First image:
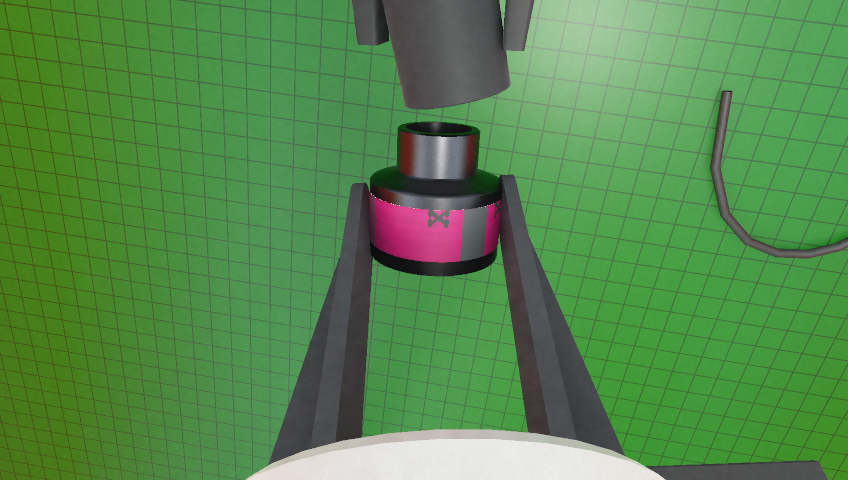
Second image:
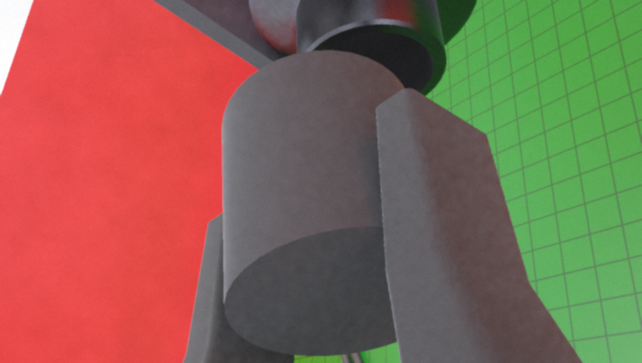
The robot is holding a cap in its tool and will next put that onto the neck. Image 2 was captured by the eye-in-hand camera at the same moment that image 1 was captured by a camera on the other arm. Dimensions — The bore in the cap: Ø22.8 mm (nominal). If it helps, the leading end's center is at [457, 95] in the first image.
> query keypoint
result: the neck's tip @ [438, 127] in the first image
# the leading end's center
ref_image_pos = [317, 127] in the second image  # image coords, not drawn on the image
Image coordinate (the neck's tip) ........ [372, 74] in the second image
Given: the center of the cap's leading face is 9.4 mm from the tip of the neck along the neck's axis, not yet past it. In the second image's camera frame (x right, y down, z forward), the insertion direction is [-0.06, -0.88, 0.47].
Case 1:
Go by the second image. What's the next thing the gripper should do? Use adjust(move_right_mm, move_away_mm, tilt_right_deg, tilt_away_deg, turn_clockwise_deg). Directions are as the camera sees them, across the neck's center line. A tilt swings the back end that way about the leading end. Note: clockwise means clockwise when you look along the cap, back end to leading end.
adjust(8.5, 1.1, -5, 13, 0)
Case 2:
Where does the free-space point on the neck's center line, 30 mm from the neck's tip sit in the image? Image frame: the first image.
[444, 6]
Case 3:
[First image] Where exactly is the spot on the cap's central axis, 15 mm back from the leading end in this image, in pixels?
[446, 32]
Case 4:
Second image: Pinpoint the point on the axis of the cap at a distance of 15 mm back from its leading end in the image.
[331, 210]
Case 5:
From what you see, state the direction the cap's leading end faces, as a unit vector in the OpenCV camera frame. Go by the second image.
[-0.13, -0.75, 0.65]
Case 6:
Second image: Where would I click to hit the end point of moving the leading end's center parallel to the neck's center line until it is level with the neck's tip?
[314, 75]
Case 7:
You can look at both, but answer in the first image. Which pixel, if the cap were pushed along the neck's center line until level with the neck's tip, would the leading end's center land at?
[455, 133]
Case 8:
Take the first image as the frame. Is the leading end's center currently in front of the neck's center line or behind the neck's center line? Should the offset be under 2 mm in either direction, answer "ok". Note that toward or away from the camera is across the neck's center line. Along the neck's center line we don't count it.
In front
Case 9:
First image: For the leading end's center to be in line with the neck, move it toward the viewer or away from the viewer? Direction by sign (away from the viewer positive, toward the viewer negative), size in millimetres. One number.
7.4
